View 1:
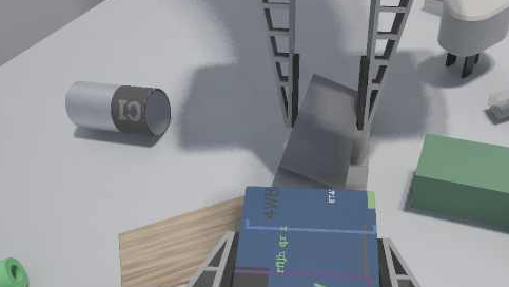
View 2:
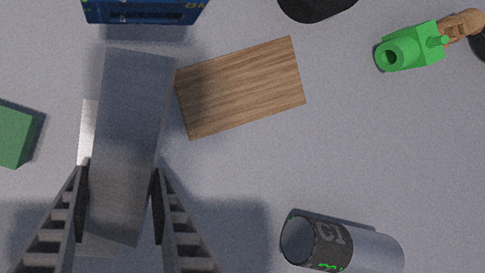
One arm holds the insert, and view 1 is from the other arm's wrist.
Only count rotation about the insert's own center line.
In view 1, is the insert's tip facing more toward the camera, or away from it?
toward
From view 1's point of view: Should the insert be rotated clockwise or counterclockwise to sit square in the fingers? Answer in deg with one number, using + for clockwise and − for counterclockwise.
-18
